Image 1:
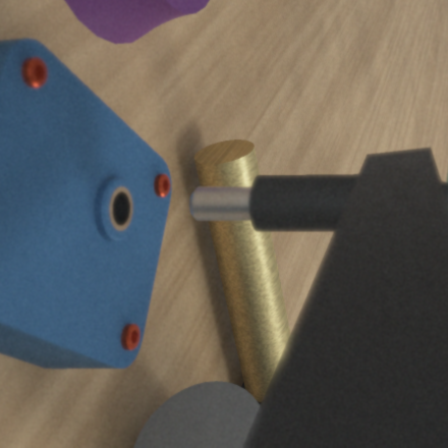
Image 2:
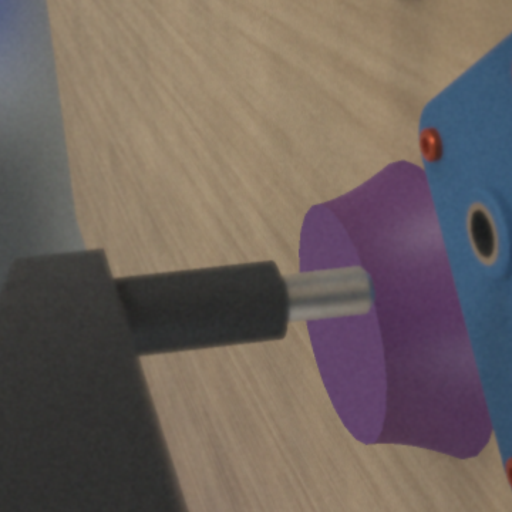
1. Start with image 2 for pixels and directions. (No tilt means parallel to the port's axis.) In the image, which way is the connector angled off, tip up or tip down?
Tip down
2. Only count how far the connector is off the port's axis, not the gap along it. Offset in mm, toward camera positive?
1.8 mm
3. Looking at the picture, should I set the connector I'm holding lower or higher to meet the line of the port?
higher
